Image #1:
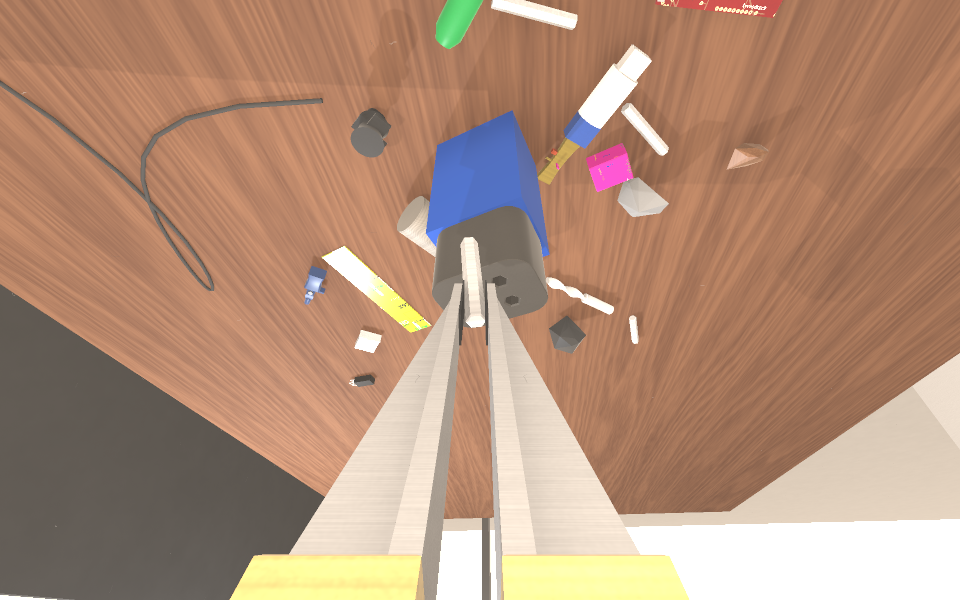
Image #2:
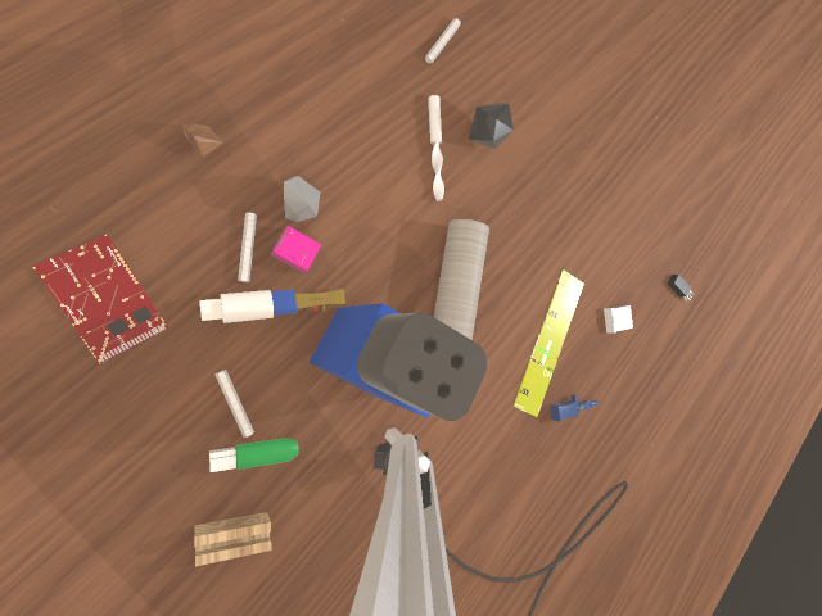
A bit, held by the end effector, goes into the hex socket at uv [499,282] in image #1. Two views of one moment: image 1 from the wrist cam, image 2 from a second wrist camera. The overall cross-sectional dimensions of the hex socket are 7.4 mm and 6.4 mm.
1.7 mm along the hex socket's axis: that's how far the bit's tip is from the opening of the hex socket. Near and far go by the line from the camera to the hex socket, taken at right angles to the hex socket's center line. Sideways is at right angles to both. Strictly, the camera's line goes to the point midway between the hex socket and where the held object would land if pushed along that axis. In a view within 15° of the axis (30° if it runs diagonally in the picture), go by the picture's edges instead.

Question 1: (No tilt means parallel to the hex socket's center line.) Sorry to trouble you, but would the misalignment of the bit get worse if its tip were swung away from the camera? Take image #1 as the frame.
Yes

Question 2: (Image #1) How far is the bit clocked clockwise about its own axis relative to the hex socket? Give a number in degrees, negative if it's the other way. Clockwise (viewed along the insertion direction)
23

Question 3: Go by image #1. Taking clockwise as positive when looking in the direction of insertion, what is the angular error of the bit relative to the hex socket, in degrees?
23°

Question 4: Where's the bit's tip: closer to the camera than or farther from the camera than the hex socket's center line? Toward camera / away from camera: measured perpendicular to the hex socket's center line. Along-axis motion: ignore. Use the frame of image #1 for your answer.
Closer

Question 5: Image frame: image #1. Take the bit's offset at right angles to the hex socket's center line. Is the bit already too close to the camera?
Yes

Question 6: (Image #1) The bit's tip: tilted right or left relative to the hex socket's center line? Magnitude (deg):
Left, 4°
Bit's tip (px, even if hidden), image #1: x=469, y=243
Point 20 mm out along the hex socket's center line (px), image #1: x=501, y=316
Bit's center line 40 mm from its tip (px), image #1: x=475, y=311
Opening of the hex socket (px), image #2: x=416, y=375
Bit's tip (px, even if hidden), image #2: x=392, y=434
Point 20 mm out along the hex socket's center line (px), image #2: x=436, y=379
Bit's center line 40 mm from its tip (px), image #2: x=417, y=461
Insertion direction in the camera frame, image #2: [-0.41, 0.03, 0.91]
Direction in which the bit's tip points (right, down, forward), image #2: [-0.27, 0.02, 0.96]
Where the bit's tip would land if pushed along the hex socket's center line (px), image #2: x=390, y=434
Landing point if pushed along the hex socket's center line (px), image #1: x=469, y=240

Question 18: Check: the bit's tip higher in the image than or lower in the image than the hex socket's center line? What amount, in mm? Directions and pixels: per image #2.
Lower, 28.8 mm

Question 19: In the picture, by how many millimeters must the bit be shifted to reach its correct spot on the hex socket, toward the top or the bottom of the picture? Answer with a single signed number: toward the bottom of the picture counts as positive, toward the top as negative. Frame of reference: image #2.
-28.8 mm
